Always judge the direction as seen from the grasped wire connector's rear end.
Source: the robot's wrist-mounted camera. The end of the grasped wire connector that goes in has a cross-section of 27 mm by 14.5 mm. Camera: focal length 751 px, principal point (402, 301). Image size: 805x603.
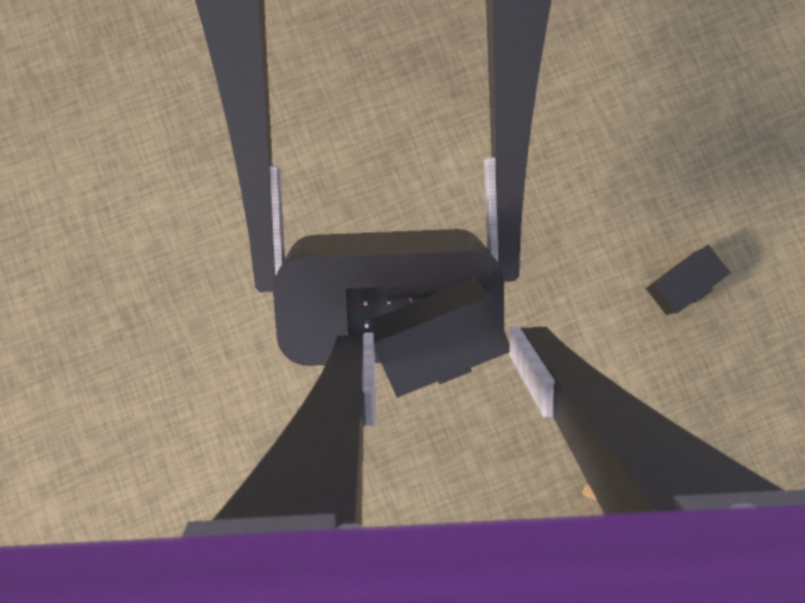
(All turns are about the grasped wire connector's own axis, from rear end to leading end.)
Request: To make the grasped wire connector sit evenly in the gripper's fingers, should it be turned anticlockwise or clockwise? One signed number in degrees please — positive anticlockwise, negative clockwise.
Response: -20
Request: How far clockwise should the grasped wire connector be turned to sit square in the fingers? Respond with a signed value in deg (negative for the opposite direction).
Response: 20
